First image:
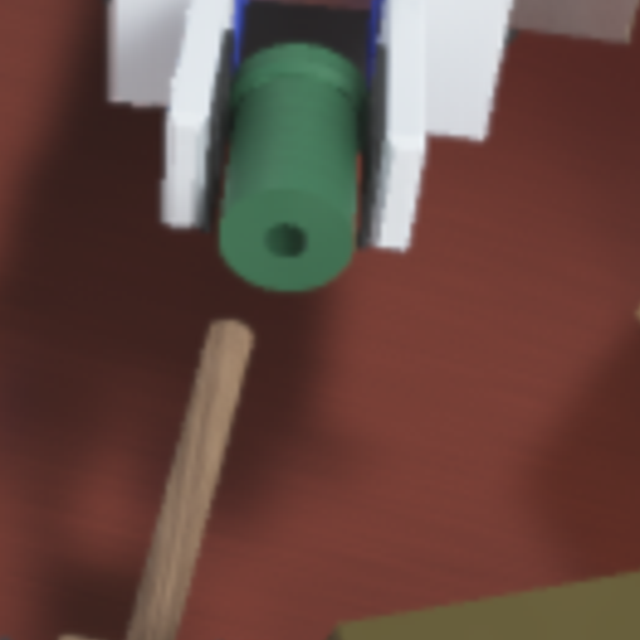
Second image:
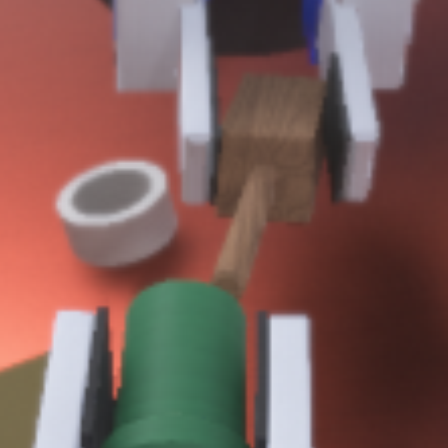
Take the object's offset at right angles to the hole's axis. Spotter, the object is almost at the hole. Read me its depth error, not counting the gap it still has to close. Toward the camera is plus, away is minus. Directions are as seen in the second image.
-4 mm
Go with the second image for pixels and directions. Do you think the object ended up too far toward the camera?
No
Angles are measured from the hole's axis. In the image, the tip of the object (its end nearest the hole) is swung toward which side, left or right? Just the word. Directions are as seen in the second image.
left
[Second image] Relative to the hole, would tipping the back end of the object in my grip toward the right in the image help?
No
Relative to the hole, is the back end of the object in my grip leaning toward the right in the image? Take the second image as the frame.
Yes
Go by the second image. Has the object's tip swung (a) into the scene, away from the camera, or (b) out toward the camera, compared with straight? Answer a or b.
b
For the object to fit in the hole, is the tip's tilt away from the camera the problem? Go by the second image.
No
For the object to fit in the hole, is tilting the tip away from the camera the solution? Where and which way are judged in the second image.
Yes
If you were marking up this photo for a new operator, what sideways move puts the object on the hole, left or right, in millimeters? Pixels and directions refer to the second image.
Left, 5 mm
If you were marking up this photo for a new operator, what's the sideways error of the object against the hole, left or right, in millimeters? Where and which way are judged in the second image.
Right, 5 mm
